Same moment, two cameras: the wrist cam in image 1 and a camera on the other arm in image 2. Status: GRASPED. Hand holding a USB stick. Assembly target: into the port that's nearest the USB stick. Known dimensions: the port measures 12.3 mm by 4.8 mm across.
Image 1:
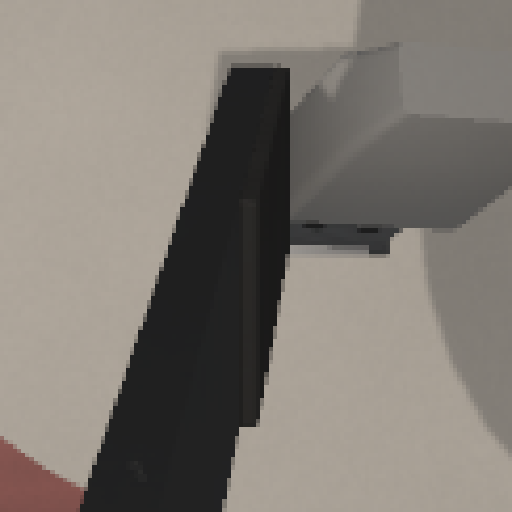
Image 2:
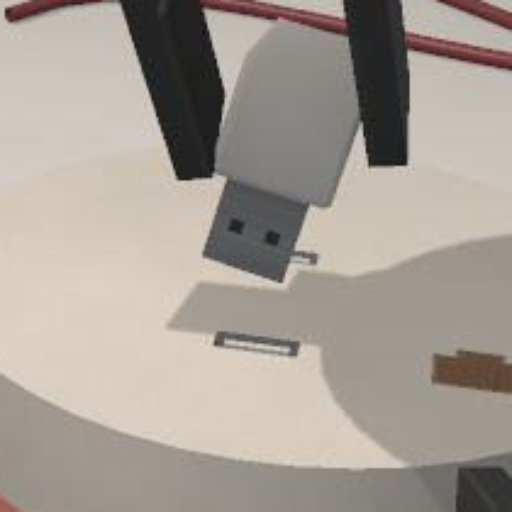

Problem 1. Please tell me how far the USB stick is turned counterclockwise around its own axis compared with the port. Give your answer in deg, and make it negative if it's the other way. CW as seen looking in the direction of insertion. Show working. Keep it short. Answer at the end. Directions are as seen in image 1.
Across its tip, its midline runs from (317, 199) to (320, 246)
Matched to the port, that would run from (317, 199) to (320, 246)
So it's rolled about 0°
=> 0
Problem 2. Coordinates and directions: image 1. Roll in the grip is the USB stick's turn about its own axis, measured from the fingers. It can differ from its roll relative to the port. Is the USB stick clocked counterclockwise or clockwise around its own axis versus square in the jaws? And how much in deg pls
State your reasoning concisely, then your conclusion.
Across its tip, its midline runs from (317, 199) to (320, 246)
Square in the fingers, that would run from (319, 200) to (317, 246)
So it's rolled about 7° counterclockwise
=> 7° counterclockwise
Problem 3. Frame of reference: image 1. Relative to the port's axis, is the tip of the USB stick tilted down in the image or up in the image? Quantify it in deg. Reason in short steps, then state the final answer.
Tip at (318, 223)
30 mm back along its center line: (448, 104)
If it were straight, that would be at (375, 205)
The difference has a component of 104.0 px up in the image
At about 12.95 px/mm, that's 104.0 / 12.95 = 8.0 mm
Its rear end leans asin(8.0 / 30) = 15° that way, so its tip points down in the image
=> 15° down
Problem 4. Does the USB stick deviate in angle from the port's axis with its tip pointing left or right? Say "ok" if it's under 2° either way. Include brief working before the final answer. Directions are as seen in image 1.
Tip at (318, 223)
30 mm back along its center line: (448, 104)
If it were straight, that would be at (375, 205)
The difference has a component of 78.8 px right
At about 12.45 px/mm, that's 78.8 / 12.45 = 6.3 mm
Its rear end leans asin(6.3 / 30) = 12° that way, so its tip points left
=> Left
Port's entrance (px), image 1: (330, 231)
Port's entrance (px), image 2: (256, 344)
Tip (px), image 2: (242, 267)
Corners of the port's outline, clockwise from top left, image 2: (217, 330), (300, 341), (297, 357), (212, 346)
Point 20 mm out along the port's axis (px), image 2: (267, 219)
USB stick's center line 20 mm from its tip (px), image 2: (288, 133)
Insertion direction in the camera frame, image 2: [-0.01, 0.89, 0.46]
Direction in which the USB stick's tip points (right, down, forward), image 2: [-0.28, 0.93, 0.25]
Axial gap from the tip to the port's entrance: 12.0 mm
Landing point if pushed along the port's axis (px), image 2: (236, 340)
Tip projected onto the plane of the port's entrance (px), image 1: (301, 228)
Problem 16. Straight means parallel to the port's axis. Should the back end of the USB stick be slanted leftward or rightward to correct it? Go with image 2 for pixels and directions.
It should be slanted leftward.
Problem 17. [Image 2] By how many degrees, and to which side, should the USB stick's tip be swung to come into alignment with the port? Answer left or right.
14 degrees, right
